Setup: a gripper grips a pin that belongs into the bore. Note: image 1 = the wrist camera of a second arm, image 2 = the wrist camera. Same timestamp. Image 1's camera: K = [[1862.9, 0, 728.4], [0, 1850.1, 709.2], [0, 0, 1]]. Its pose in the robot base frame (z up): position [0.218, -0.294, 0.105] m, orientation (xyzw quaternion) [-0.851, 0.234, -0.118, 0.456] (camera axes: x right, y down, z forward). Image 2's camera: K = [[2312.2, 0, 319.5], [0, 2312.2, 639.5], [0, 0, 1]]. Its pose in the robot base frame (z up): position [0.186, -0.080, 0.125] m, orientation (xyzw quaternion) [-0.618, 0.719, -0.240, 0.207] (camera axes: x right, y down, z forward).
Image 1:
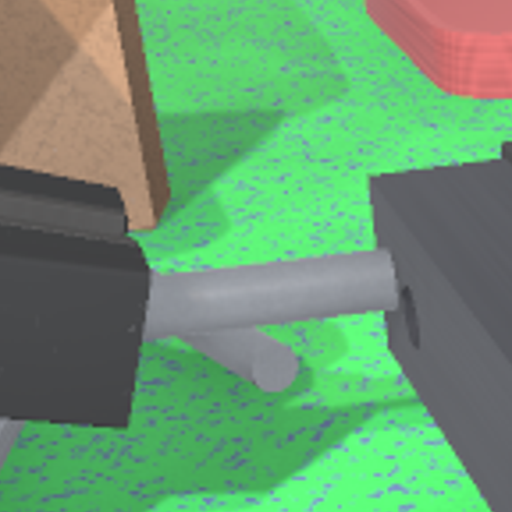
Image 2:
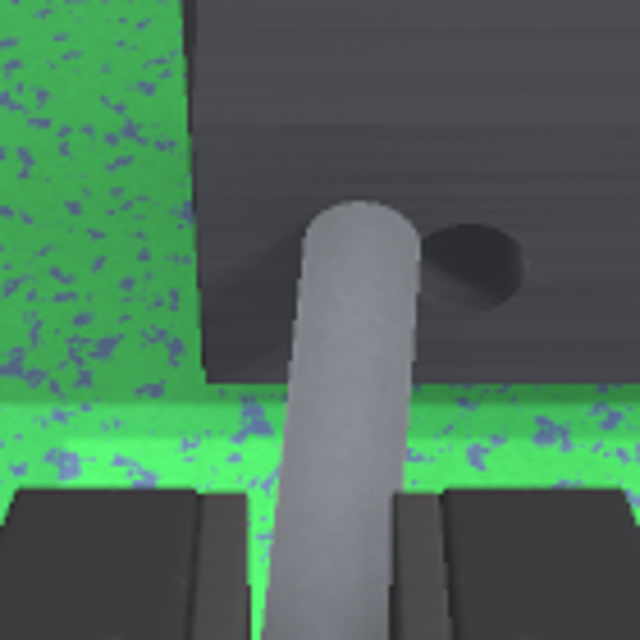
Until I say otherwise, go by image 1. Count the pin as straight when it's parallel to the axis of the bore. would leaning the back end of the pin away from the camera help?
no
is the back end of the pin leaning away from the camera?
yes
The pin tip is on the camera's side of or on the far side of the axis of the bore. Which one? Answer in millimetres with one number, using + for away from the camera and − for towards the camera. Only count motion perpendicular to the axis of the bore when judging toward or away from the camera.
+5.1
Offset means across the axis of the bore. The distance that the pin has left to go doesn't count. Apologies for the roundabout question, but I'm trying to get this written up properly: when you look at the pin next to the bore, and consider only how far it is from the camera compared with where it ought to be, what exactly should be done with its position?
Move it closer to the camera
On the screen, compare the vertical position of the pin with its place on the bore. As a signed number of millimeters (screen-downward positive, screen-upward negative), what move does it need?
+4.5 mm
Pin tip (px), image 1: [392, 279]
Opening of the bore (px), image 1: [411, 317]
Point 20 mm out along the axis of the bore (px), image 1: [231, 344]
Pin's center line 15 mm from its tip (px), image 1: [258, 295]
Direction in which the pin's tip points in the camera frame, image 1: [0.95, -0.18, 0.24]
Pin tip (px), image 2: [362, 245]
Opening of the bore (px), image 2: [466, 269]
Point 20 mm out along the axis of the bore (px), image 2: [480, 522]
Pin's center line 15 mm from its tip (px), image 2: [345, 431]
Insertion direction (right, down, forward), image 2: [0.00, -0.80, 0.60]
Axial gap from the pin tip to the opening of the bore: 0.4 mm
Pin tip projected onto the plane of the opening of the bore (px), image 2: [362, 240]
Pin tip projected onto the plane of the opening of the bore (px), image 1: [395, 278]
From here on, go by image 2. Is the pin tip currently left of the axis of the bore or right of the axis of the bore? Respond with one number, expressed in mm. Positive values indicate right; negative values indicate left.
-6.2
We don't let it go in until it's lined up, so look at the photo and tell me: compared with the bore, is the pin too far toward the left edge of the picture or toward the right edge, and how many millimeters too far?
Toward the left edge, 6.2 mm
